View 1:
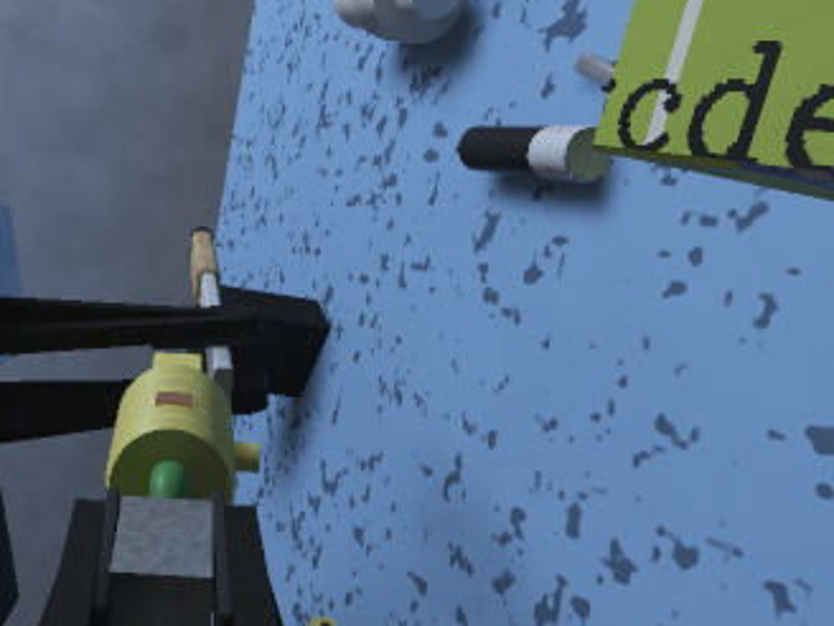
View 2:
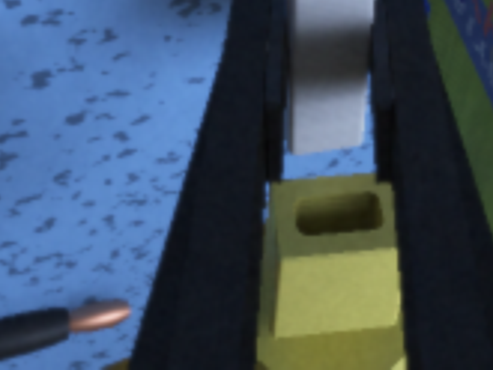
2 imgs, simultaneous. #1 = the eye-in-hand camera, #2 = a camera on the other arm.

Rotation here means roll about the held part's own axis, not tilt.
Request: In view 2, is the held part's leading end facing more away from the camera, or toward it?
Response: Toward
